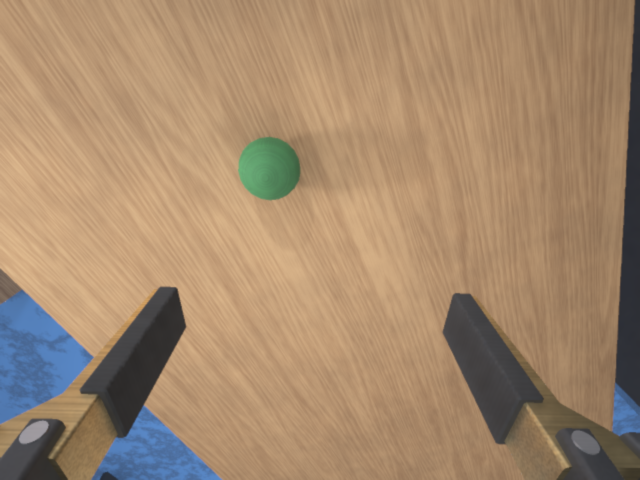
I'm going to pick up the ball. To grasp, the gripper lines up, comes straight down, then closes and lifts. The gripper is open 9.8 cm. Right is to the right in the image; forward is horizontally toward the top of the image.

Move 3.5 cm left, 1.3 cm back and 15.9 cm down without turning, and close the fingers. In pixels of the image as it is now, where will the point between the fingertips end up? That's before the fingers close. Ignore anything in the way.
[277, 197]

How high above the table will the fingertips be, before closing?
3.1 cm

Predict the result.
It slips out as the fingers close.

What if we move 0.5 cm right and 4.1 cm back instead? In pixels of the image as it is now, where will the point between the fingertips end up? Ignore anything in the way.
[328, 385]

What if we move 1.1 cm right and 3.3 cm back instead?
[341, 371]
